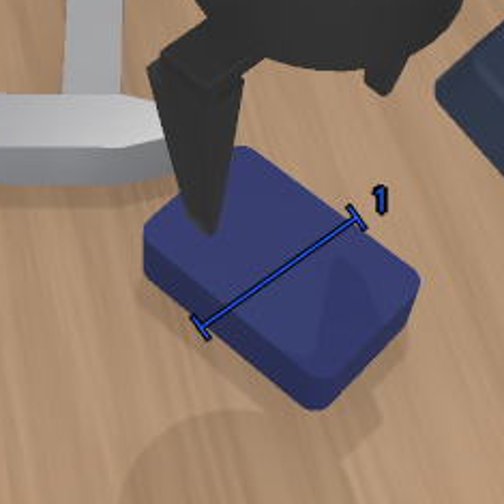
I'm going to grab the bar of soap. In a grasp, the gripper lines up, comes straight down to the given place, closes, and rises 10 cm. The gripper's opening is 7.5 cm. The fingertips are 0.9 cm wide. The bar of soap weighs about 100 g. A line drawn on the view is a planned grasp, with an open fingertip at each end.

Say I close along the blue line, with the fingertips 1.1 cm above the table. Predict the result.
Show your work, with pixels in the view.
Open fingertips: (200, 327) and (356, 217)
Way in: clear.
The fingers overlap it by 1.5 cm from their tips.
Width at the pads: 5.7 cm
Once gripped, the pads press on it about 5° from head-on.
Weight: about 100 g
Center of mass: (276, 273), 0.1 cm horizontally from the middle of where it's gripped
The pads can hold that.
Answer: It's held firmly, and lifts cleanly.
